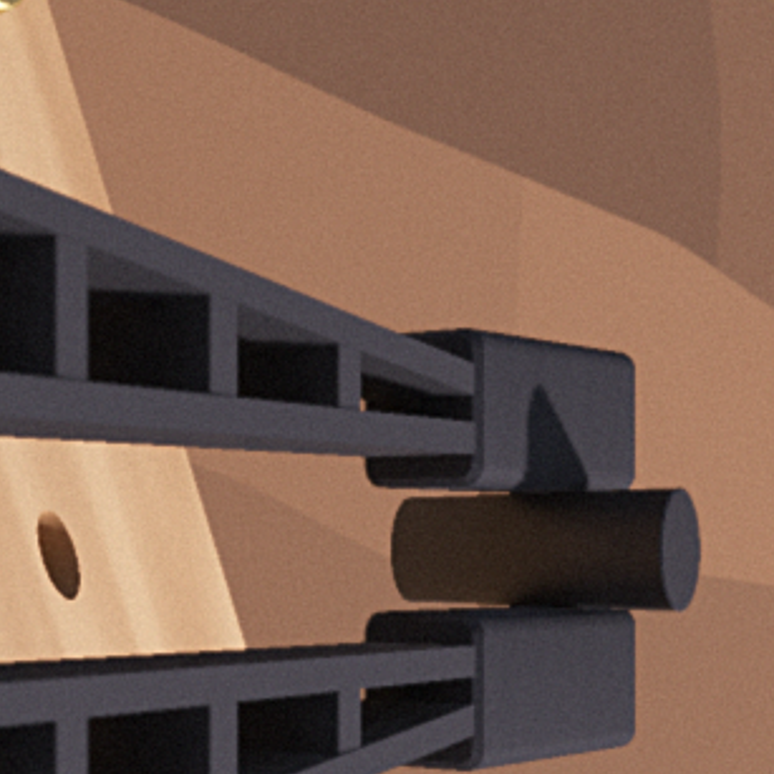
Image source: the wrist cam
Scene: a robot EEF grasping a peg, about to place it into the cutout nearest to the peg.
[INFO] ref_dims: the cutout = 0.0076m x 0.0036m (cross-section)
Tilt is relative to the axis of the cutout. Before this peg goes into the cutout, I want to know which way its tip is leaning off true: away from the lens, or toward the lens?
Away from the lens

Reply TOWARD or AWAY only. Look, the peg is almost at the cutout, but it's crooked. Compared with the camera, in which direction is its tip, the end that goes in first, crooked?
AWAY

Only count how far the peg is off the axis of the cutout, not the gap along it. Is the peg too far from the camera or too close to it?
Too far from the camera, by 0.9 mm.

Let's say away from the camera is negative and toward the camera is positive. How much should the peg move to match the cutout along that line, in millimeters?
+0.9 mm

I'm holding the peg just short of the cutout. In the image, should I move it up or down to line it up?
up

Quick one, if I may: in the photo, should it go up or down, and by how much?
Up, 3.0 mm

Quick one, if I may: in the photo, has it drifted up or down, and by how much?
Down, 3.0 mm

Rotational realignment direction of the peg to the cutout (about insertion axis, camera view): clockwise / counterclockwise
counterclockwise

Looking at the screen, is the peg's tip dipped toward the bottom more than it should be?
No

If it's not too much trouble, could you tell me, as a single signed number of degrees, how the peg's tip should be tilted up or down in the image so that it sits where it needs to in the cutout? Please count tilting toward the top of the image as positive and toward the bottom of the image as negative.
-3.8°
